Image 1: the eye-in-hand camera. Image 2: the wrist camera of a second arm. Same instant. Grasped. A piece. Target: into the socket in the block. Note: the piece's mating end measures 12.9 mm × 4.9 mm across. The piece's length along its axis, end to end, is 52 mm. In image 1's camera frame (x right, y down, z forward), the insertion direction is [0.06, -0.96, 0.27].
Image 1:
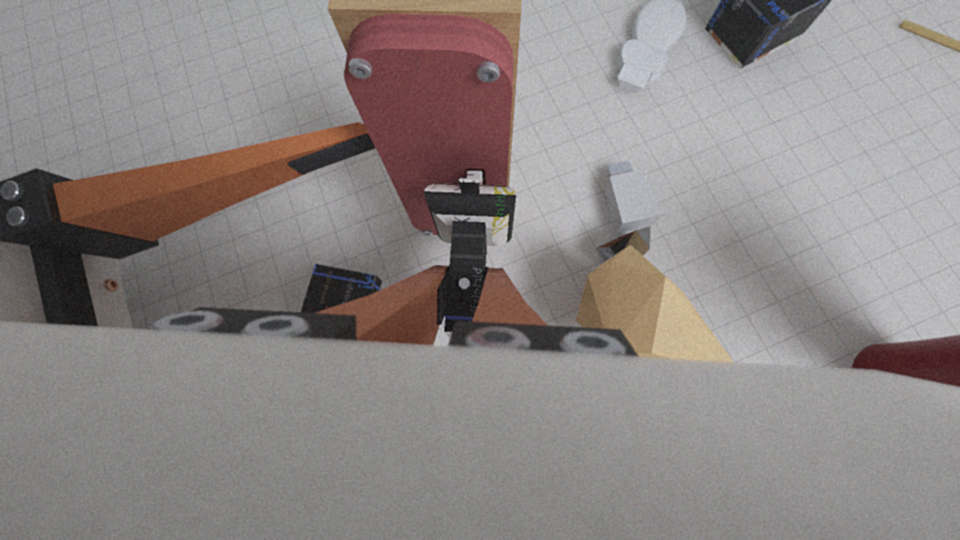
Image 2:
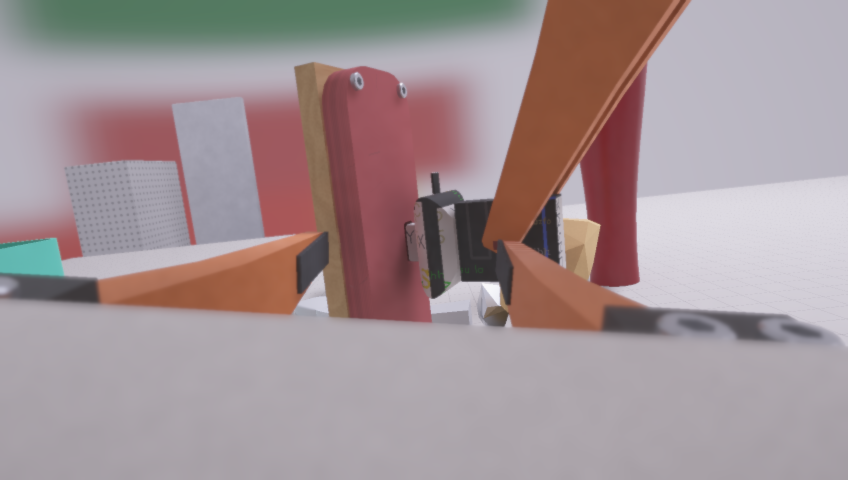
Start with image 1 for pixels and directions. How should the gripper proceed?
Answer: It's lined up and straight, so guide it straight in.
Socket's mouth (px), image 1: (475, 179)
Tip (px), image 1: (475, 179)
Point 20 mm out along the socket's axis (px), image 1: (471, 237)
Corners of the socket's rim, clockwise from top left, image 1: (463, 168), (485, 169), (486, 189), (466, 189)
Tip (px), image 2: (410, 242)
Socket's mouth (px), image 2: (410, 242)
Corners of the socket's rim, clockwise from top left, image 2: (403, 222), (412, 220), (416, 260), (408, 264)
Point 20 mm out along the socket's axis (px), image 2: (463, 240)
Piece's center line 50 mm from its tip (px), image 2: (555, 237)
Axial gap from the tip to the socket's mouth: 0.2 mm
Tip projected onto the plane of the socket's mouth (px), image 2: (410, 242)
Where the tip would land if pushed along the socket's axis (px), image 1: (475, 179)

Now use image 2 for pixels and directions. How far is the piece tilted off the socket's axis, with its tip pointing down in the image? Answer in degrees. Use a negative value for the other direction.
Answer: 0
